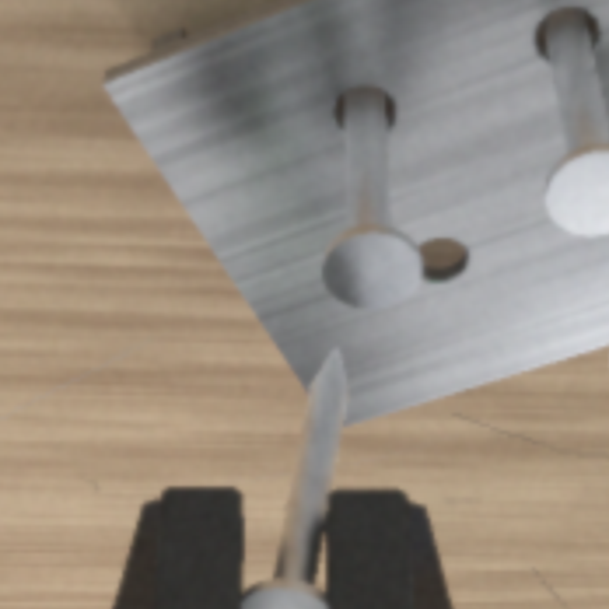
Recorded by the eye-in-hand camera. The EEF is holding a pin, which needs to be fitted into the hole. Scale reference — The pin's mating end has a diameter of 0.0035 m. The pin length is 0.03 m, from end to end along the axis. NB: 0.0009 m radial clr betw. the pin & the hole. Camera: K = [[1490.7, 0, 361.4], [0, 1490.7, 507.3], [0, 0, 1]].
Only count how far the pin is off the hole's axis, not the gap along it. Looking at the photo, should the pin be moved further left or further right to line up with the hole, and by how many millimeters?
Further right, 10.0 mm

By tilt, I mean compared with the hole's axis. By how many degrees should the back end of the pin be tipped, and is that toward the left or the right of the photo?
8.1°, toward the right.

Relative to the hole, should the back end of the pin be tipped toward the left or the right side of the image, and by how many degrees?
Toward the right side, 8.1 degrees

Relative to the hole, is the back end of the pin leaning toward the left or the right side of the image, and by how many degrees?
Toward the left side, 8.1 degrees

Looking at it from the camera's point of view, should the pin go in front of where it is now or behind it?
front
